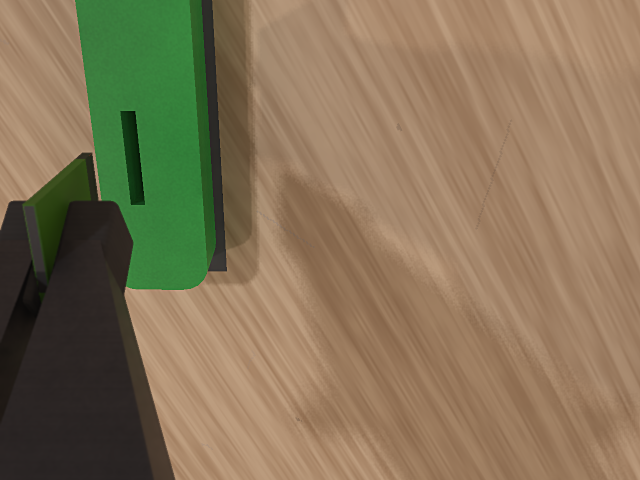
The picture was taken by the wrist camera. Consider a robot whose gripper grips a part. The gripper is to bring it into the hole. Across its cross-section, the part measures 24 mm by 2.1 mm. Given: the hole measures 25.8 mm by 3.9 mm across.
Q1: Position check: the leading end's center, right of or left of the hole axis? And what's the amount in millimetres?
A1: 0.5 mm left

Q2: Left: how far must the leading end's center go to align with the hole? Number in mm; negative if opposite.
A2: -0.5

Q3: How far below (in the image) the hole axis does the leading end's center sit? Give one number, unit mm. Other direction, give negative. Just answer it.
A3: 0.9

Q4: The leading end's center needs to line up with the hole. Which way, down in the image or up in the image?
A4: up
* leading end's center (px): (94, 205)
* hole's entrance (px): (133, 159)
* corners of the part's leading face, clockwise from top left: (82, 152), (92, 152), (106, 254), (96, 254)
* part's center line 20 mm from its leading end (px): (63, 241)
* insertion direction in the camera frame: [-0.01, -0.40, 0.92]
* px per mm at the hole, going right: 3.8
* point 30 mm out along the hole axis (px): (99, 198)
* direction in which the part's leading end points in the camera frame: [-0.01, -0.40, 0.92]
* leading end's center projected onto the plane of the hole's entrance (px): (131, 162)
